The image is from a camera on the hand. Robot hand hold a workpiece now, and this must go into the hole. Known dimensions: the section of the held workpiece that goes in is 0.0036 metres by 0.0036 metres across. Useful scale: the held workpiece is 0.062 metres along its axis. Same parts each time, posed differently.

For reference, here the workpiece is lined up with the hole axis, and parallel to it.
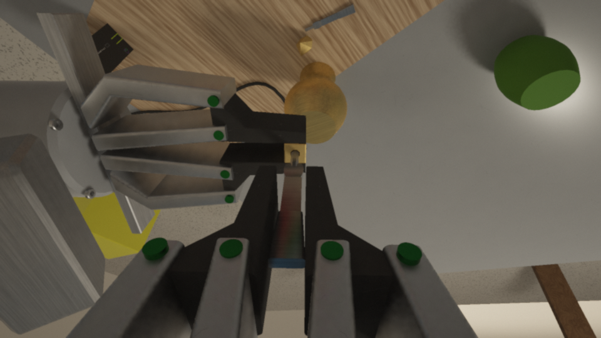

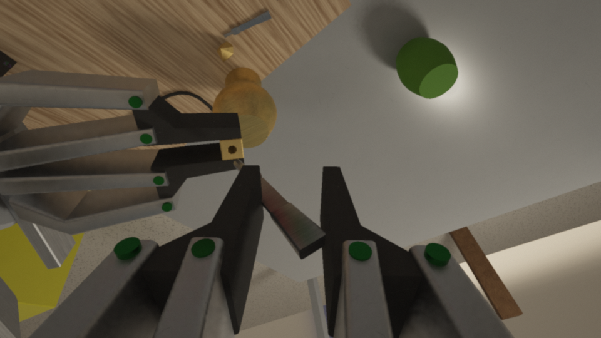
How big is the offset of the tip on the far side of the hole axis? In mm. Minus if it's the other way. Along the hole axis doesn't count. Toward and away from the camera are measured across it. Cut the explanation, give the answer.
3.4
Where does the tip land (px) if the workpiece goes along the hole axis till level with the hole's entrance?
(236, 156)
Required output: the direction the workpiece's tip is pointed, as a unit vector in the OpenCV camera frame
[-0.52, -0.38, 0.76]

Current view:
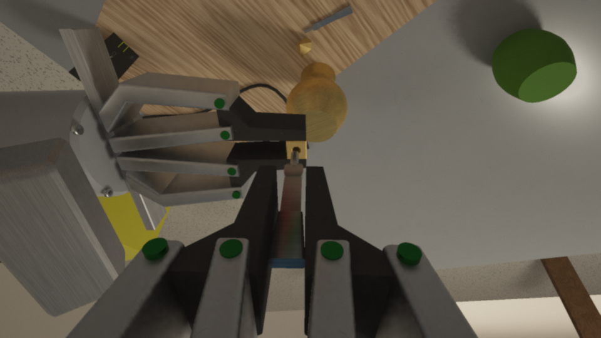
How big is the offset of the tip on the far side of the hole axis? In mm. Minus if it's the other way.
-2.5
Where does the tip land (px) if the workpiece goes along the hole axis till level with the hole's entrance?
(295, 145)
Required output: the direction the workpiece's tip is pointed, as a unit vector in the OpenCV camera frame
[0.02, -0.51, 0.86]

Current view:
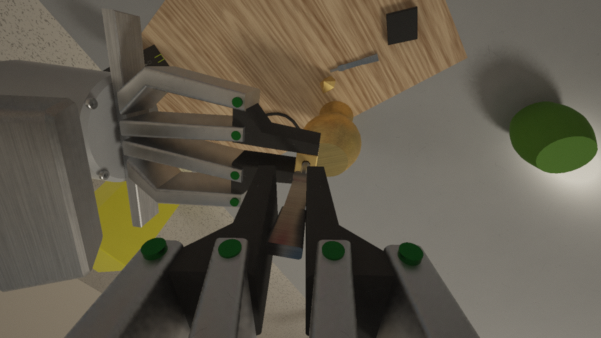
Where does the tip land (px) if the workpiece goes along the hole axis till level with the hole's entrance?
(306, 164)
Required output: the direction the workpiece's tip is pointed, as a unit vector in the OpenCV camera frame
[0.11, -0.36, 0.93]

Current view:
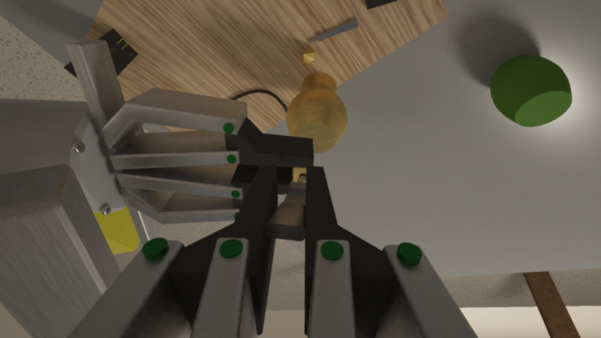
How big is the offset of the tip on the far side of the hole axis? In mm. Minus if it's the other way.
-1.2
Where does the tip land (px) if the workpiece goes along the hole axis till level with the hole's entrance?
(302, 174)
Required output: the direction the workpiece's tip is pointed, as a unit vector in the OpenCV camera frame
[0.07, -0.17, 0.98]

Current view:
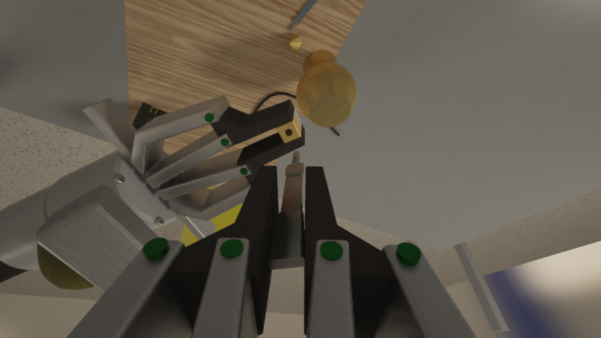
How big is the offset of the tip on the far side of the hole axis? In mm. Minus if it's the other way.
0.2
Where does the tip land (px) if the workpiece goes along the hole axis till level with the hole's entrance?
(298, 134)
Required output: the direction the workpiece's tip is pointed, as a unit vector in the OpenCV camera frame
[0.03, -0.51, 0.86]
